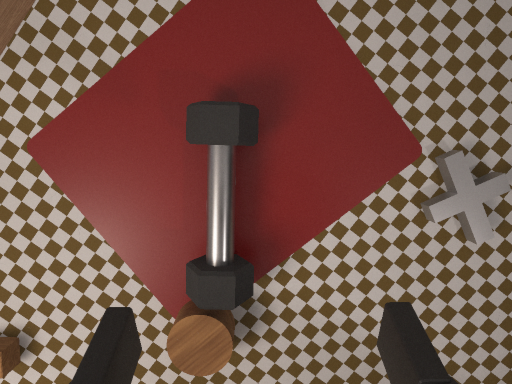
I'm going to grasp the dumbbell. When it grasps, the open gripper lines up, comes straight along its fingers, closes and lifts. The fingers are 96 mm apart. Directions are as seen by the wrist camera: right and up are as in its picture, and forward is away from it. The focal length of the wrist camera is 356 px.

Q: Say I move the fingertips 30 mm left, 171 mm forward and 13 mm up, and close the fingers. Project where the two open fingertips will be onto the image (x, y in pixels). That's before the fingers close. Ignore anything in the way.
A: [168, 238] and [277, 236]

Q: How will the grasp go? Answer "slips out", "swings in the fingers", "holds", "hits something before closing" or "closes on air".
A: holds

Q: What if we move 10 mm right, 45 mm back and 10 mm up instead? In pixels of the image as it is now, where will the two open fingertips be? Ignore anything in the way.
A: [121, 354] and [476, 348]

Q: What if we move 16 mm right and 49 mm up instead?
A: [178, 206] and [420, 201]

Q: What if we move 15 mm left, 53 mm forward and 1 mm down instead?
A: [142, 292] and [318, 289]

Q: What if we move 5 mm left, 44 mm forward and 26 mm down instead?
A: [156, 345] and [340, 342]

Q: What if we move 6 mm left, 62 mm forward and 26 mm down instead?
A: [163, 332] and [331, 329]

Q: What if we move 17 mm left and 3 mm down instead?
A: [95, 337] and [338, 333]

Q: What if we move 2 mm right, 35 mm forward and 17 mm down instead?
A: [164, 336] and [359, 333]
